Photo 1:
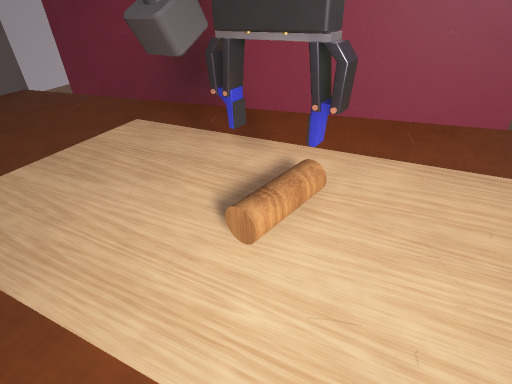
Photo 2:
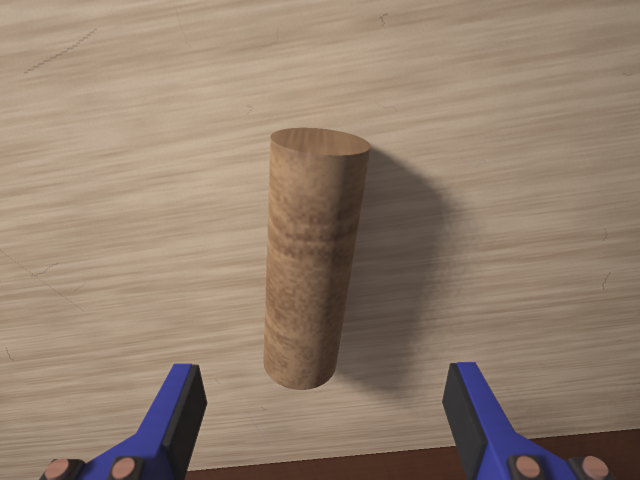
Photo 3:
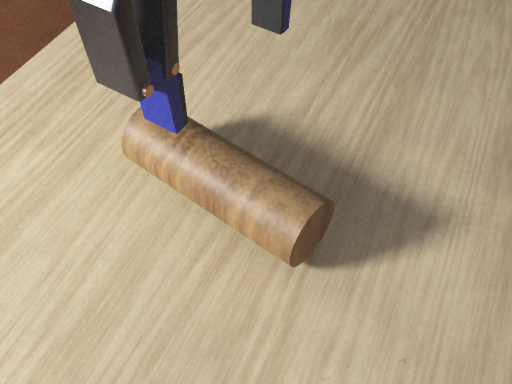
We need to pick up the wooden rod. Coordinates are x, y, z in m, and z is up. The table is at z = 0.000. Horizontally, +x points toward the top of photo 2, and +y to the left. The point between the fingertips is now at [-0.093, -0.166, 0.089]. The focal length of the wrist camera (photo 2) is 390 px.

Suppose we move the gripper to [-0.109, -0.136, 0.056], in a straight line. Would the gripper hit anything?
No.

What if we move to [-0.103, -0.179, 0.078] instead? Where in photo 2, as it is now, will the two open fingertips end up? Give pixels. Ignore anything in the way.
[252, 378] and [468, 376]
